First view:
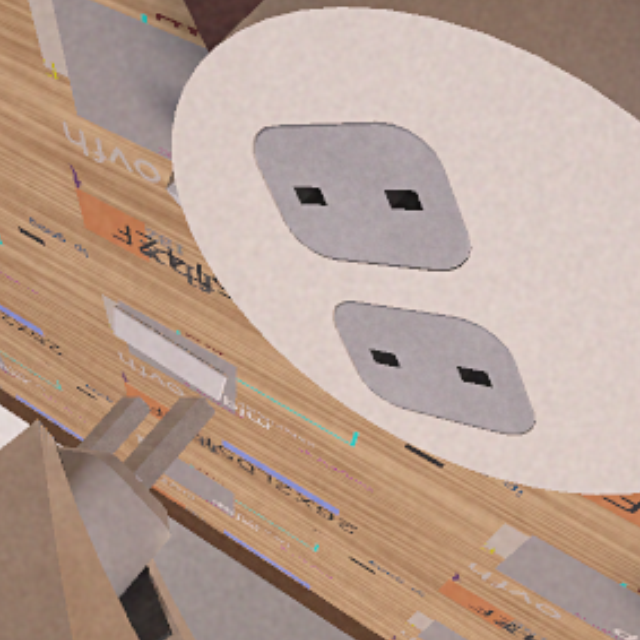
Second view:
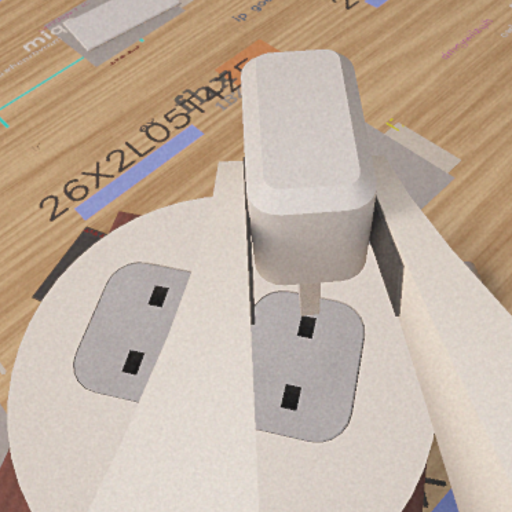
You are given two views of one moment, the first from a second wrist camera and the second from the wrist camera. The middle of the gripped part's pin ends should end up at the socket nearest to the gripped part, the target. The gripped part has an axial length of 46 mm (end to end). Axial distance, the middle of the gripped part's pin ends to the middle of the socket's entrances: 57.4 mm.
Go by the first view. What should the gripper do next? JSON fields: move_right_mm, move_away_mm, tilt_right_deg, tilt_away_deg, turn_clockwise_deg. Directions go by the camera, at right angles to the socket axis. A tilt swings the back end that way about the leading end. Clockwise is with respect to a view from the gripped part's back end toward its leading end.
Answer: {"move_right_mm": -0.1, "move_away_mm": 0.3, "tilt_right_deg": -1, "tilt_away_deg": 0, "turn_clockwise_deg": 17}
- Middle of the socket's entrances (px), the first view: (354, 197)
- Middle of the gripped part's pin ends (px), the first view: (167, 402)
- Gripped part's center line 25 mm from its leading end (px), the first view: (78, 502)
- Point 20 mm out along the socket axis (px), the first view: (291, 265)
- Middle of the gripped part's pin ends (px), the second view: (303, 258)
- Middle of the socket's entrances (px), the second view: (299, 360)
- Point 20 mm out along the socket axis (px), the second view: (300, 330)
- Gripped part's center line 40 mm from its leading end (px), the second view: (304, 138)
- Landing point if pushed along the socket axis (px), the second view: (299, 361)
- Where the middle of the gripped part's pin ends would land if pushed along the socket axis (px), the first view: (355, 197)
